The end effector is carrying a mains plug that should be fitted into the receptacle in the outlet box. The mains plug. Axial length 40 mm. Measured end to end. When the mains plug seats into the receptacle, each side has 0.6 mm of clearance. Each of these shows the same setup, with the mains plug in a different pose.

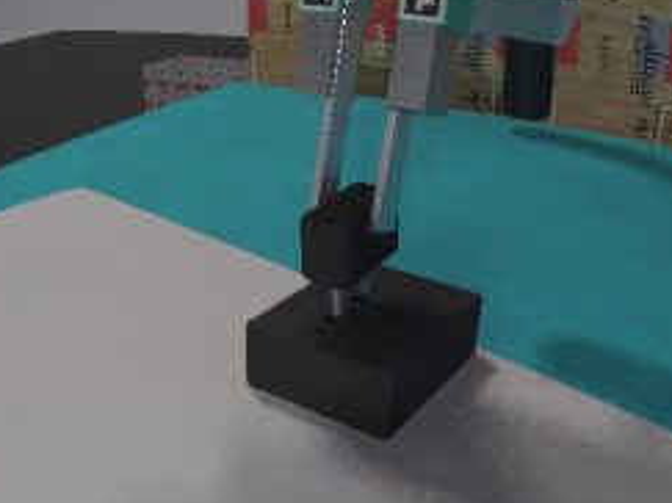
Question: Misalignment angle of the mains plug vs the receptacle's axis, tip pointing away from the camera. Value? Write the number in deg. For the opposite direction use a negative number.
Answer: 4
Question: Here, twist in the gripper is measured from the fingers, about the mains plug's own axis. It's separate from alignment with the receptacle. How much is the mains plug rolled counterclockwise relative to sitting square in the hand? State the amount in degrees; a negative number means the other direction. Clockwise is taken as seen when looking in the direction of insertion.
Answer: 0
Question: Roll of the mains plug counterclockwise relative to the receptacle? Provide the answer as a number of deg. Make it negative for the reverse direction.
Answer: 0
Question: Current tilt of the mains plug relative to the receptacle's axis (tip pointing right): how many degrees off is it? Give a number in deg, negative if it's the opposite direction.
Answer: 2
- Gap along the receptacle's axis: 3.5 mm

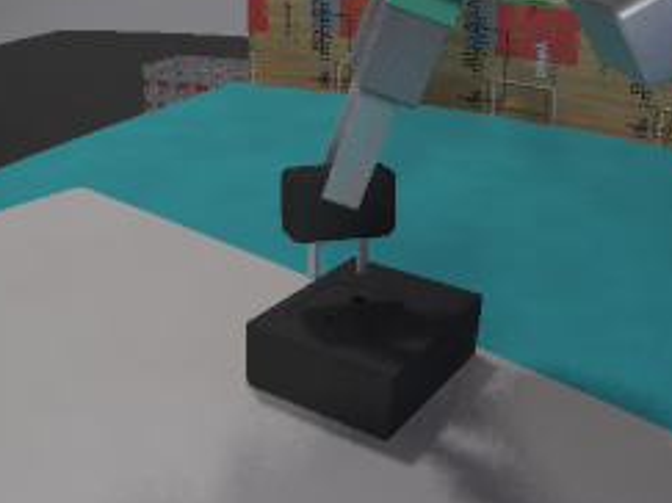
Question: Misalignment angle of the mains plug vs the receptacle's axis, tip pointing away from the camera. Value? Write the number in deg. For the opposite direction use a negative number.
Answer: -6
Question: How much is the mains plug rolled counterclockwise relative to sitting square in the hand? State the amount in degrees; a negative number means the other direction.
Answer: 14
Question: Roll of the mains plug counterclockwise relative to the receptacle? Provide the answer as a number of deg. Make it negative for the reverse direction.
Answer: -41
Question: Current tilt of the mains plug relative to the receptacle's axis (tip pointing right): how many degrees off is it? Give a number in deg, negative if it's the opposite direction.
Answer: 2
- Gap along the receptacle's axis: 11.3 mm

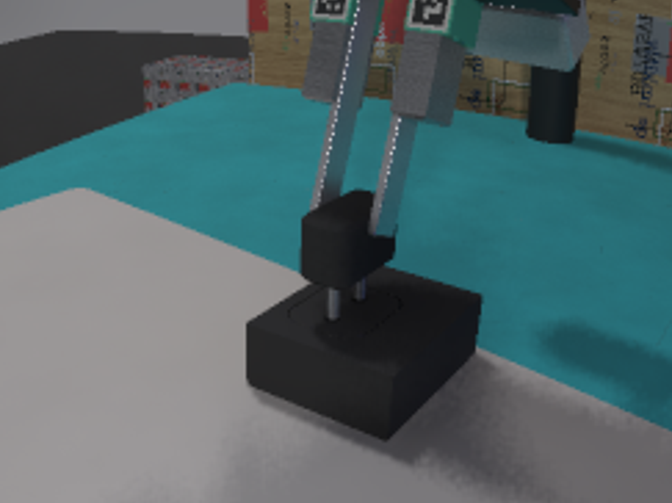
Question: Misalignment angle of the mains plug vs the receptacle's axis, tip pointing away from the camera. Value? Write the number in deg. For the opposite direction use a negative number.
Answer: 0
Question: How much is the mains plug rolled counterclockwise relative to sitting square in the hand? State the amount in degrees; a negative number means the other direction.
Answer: 3
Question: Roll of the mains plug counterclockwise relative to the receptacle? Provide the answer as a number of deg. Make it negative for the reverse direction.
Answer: 0
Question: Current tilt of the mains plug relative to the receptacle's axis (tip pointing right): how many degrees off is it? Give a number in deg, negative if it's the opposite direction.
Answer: 0
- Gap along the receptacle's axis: 0.2 mm

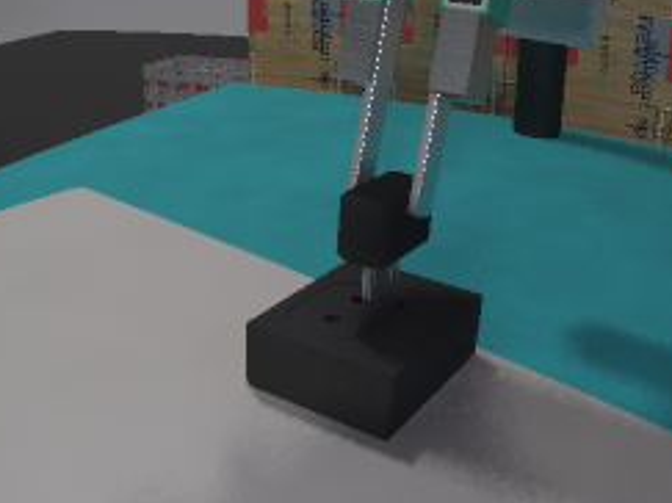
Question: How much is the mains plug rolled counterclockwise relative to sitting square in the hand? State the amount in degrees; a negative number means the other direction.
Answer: 0
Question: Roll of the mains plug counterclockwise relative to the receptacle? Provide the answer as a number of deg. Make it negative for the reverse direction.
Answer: 0
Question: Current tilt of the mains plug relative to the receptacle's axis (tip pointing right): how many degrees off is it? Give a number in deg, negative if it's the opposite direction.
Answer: -2
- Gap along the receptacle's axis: 7.6 mm
